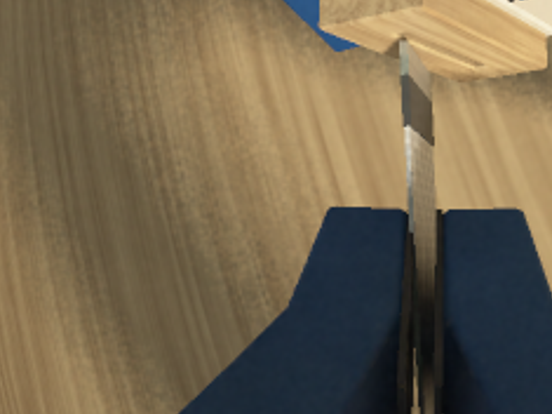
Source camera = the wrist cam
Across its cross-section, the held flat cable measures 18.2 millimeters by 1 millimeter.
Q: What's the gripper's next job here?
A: Tilt the held flat cable's back end 2° left, pivoting on its tip. Twist it 24° counterclockwise, as seen from its back end. Move the held flat cable 3.5 mm right and 1.9 mm closer to the camera. Then slide it straight in.
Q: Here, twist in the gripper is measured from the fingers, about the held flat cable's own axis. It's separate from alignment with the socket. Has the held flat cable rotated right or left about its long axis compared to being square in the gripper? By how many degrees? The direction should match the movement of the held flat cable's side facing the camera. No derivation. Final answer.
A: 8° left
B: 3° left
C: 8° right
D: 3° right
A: A
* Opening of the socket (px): (444, 52)
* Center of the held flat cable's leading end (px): (416, 59)
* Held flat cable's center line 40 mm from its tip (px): (432, 379)
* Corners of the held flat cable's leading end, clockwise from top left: (399, 41), (407, 40), (430, 74), (423, 75)
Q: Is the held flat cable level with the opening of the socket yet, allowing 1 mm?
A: Yes
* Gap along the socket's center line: 0.4 mm
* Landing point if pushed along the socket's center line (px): (416, 56)
